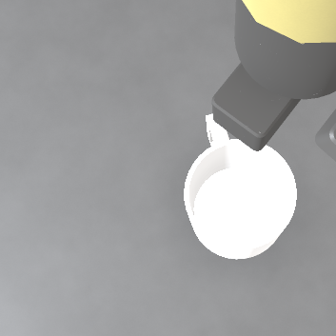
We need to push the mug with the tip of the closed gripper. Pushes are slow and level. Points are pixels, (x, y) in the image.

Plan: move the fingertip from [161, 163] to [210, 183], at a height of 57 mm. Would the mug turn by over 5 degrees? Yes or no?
No
